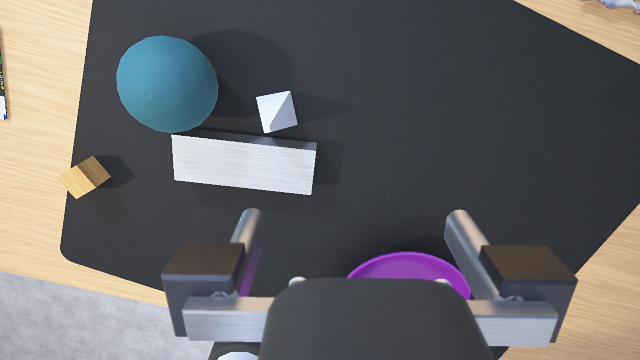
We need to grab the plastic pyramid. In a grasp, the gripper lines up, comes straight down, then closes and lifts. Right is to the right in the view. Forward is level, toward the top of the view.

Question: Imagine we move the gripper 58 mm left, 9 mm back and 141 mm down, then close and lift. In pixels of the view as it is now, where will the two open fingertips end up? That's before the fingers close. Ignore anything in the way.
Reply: (220, 135) and (309, 136)

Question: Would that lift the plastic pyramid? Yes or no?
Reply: No

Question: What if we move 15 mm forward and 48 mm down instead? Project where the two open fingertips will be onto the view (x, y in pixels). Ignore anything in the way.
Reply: (280, 146) and (420, 147)

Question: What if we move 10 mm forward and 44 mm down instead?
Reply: (279, 159) and (420, 159)

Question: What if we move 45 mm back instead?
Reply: (272, 312) and (429, 314)

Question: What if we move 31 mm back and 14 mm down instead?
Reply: (275, 265) and (424, 267)

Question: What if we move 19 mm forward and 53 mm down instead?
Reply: (280, 135) and (418, 135)

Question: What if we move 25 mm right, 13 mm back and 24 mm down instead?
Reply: (331, 221) and (481, 223)

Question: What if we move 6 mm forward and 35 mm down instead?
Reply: (277, 173) and (424, 174)

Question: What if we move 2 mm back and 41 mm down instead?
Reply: (279, 184) and (418, 185)
